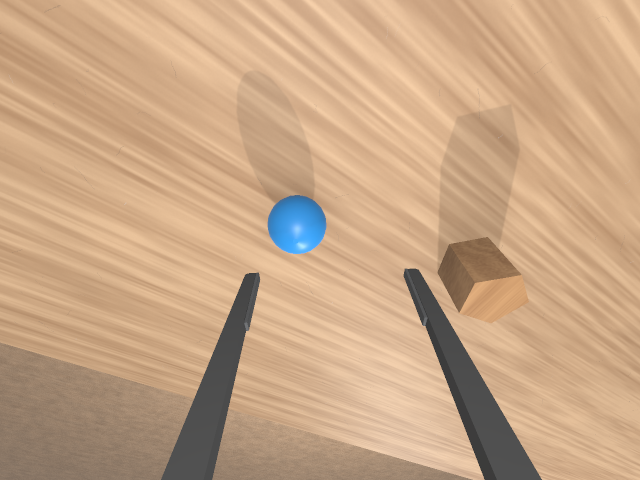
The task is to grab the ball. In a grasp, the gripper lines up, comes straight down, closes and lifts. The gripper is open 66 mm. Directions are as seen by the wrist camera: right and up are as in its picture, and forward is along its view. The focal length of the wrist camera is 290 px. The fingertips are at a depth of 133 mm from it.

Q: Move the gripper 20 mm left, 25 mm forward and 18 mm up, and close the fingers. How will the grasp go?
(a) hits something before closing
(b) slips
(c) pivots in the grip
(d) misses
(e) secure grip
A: b

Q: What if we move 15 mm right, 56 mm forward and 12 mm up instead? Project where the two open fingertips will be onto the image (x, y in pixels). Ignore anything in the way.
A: (300, 246) and (401, 243)

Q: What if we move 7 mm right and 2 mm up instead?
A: (276, 271) and (420, 267)

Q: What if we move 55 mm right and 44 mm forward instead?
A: (364, 267) and (472, 264)

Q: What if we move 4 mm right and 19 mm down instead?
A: (267, 317) and (411, 313)
